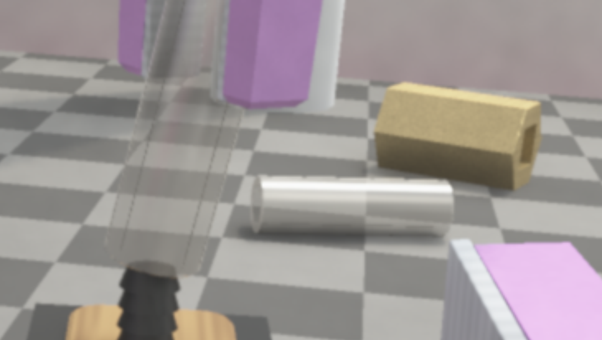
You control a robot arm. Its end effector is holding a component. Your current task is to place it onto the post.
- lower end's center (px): (151, 257)
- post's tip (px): (151, 267)
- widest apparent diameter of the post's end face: 49 px
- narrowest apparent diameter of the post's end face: 14 px
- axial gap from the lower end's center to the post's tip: 2 mm
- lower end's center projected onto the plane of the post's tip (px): (151, 267)
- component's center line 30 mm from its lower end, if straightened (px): (164, 63)
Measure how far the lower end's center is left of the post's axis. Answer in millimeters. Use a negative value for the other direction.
0
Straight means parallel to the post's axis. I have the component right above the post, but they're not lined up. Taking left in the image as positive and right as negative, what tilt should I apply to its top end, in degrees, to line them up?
11°
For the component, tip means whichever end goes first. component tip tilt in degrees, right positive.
-11
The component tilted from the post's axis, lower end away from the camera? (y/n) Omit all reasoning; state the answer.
yes
